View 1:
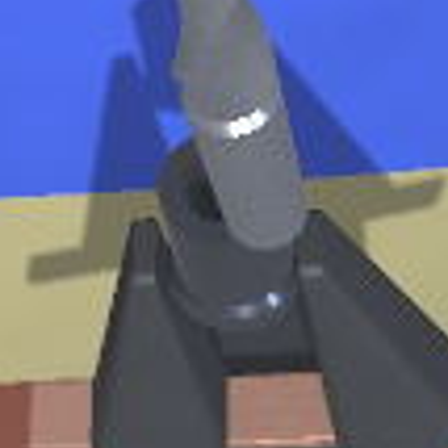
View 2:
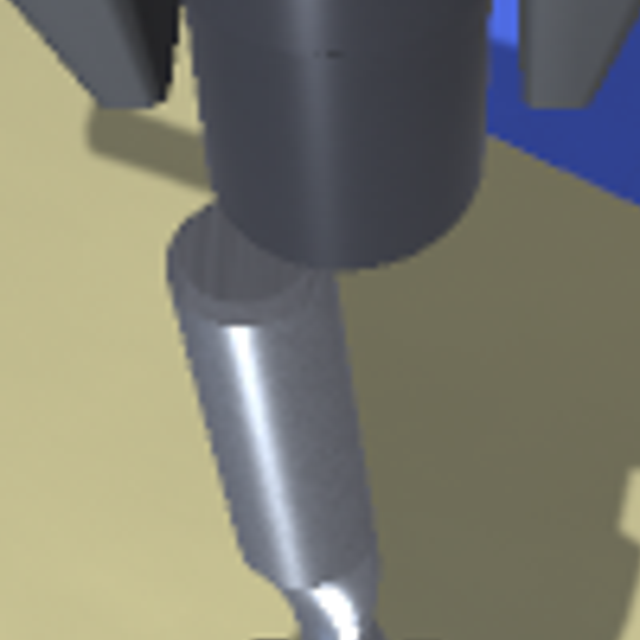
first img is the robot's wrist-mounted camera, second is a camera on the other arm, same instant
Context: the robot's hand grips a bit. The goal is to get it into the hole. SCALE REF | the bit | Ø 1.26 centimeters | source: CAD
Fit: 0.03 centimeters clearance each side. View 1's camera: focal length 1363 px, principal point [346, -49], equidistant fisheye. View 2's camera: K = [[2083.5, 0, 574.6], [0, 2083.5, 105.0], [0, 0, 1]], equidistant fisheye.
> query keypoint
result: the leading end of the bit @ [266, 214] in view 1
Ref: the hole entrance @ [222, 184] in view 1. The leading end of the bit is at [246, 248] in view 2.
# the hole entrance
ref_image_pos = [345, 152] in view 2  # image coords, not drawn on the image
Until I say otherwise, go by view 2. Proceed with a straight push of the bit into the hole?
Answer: No. Swing the bit's tail end 3 degrees left and 5 degrees away from the camera, pivoting on its leading end. Move the bit 7.9 mm right and 5.7 mm away from the camera. Then slide it straight in.
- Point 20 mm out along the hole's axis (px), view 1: [212, 120]
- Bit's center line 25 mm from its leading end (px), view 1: [246, 146]
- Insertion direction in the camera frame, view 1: [0.00, 0.61, 0.80]
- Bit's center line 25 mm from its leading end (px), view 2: [284, 429]
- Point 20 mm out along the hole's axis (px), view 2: [352, 294]
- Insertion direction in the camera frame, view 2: [0.06, -0.60, -0.80]
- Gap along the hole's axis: 2.9 mm
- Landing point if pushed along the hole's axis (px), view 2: [243, 226]
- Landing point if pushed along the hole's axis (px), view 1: [267, 222]
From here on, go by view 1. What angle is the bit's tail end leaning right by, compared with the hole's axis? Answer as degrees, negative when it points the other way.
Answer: -4
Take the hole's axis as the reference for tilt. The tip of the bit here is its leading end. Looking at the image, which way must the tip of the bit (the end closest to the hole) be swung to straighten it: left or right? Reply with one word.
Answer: left
